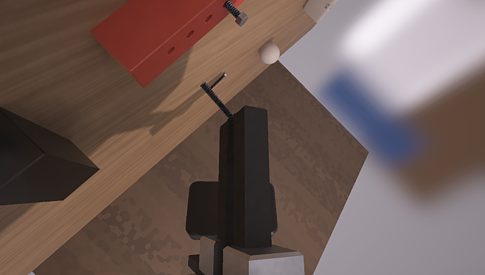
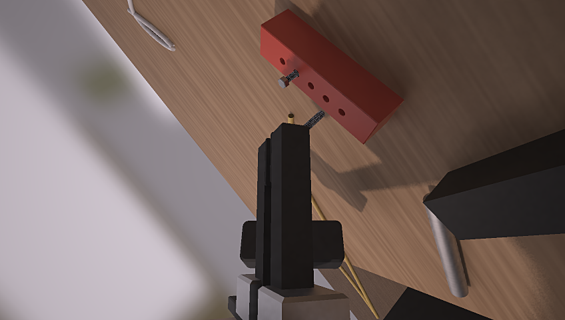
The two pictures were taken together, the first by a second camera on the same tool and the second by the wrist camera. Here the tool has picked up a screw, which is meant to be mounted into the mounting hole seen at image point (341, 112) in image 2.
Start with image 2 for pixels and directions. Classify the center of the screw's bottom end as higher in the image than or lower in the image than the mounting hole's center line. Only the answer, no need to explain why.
Higher
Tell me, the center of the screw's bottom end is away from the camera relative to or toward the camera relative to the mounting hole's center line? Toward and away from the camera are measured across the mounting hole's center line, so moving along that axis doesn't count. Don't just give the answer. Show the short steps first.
Image 2: tip at (322,113), mounting hole at (341,112)
Image 1: tip at (202,83), mounting hole at (171,51)
Let g be the gap along the axis, d the offset away from image 2's camera, and s the offset downward in image 2
s ≈ -4.8 mm
In image 2 it looks 5.8 mm out along the axis: 0.82 g + 0.57 d + 0.01 s = 5.8
In image 1 it looks 16.8 mm out along the axis: 0.92 g - 0.33 d - 0.19 s = 16.8
Solving: g = 13.8 mm, d = -9.6 mm
Final answer: Toward
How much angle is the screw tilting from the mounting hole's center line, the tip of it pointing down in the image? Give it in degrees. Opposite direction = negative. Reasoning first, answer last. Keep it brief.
Tip at (322,113)
10 mm back along its center line: (306,127)
If it were straight, that would be at (304,127)
The difference has a component of 1.2 px down in the image
At about 2.66 px/mm, that's 1.2 / 2.66 = 0.5 mm
Its tail end leans asin(0.5 / 10) = 3° that way, so its tip points up in the image
Final answer: -3
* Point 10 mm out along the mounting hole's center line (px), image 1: (191,70)
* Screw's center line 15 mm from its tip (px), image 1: (226,112)
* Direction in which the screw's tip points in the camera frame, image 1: [-0.65, -0.76, -0.08]
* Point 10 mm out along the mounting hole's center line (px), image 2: (326,125)
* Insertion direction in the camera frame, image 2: [0.72, -0.60, 0.35]
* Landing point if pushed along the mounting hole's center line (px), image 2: (344,94)
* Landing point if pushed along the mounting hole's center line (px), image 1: (178,59)
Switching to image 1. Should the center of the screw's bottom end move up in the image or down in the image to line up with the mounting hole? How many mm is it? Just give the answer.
Up, 0.4 mm
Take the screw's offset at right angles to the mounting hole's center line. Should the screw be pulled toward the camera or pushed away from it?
pulled
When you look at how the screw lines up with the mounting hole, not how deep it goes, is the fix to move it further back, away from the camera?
No
